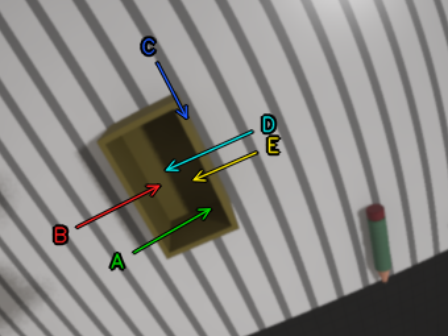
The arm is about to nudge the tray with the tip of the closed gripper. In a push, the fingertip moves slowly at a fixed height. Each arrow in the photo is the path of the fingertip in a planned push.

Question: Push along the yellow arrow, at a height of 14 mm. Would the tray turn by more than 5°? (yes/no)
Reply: yes
